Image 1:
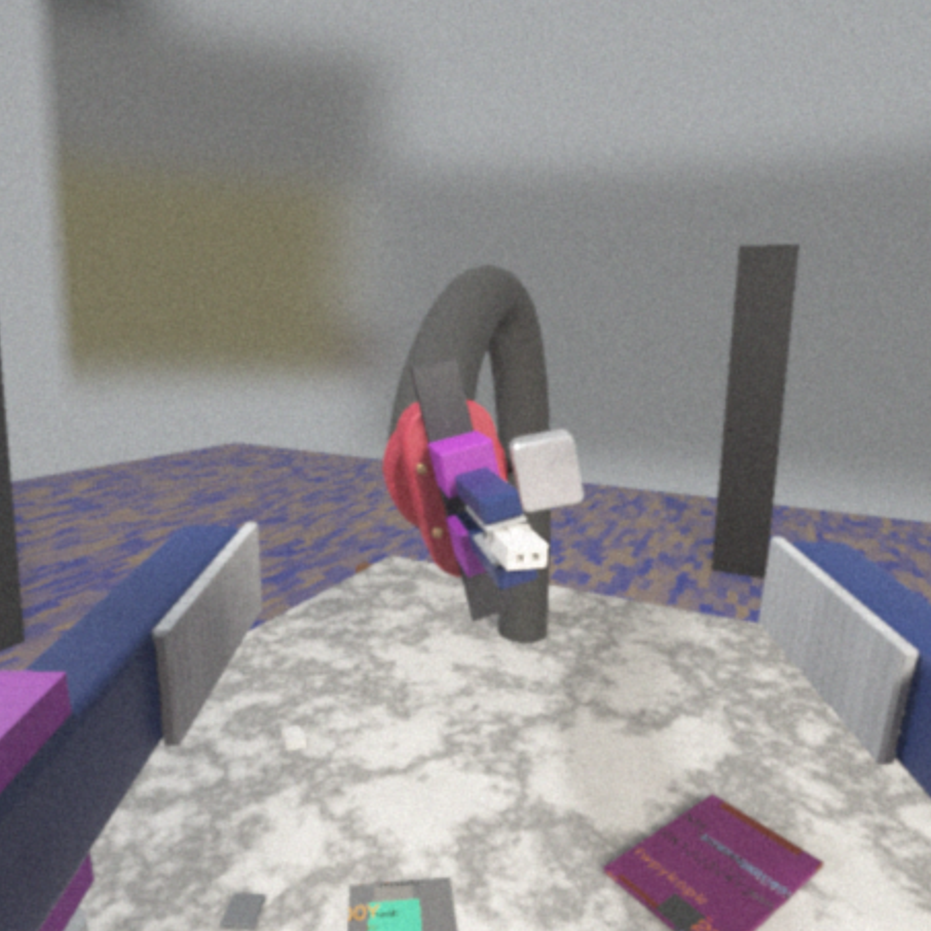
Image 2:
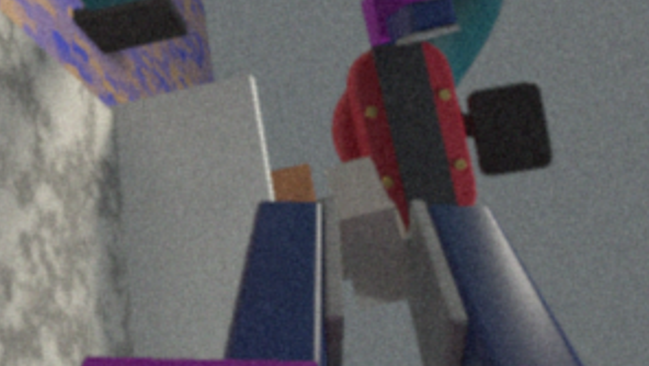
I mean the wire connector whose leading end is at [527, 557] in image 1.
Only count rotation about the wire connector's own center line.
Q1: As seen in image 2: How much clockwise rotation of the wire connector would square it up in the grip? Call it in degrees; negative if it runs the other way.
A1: 15
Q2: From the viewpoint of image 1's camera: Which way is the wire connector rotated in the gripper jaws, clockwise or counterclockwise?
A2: clockwise
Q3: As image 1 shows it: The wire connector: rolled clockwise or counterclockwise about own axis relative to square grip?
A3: clockwise
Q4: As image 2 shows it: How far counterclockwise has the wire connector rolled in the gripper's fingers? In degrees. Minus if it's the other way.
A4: 15
